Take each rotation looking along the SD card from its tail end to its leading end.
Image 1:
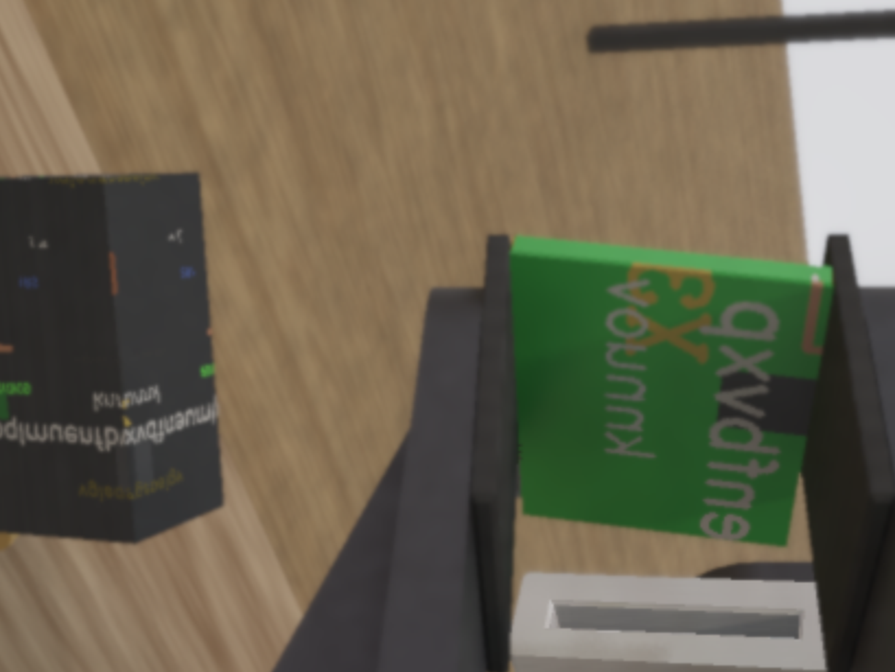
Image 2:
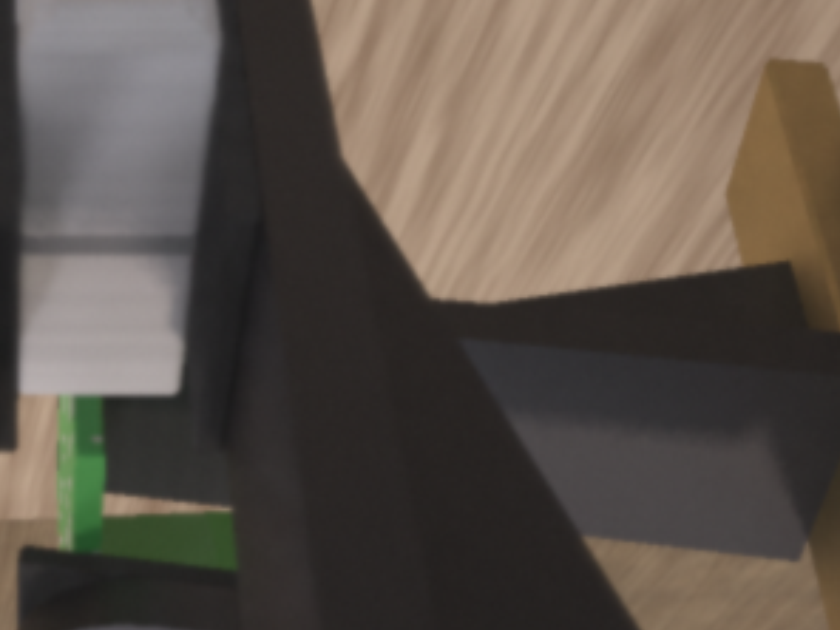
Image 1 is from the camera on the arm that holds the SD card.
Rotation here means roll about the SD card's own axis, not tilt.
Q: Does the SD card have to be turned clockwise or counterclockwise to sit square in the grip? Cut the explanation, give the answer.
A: Counterclockwise
